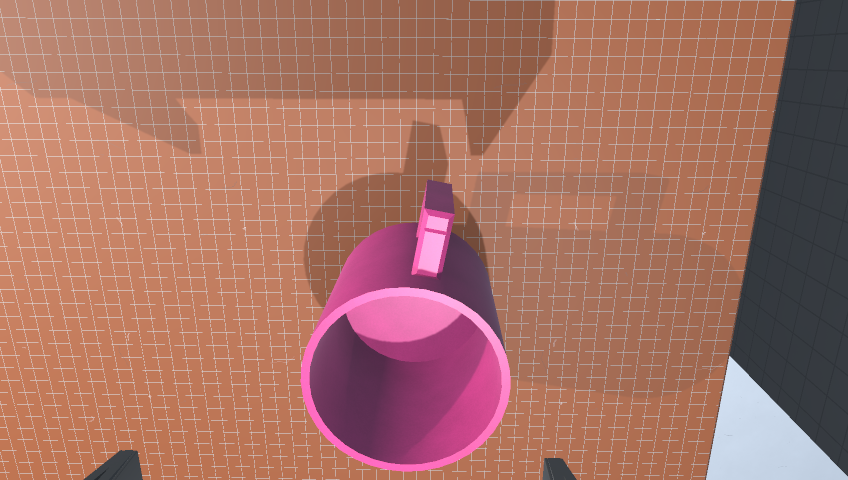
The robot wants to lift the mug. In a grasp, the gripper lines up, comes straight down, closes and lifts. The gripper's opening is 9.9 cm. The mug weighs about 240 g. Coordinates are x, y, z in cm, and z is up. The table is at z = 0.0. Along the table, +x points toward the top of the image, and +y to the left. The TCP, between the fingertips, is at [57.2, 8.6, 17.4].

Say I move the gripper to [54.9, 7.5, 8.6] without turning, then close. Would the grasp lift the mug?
Yes

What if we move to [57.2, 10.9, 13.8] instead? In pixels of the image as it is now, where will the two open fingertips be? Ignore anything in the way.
[126, 386] and [447, 391]

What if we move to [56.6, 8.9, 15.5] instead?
[165, 440] and [517, 446]

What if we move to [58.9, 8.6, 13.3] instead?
[199, 330] and [522, 334]
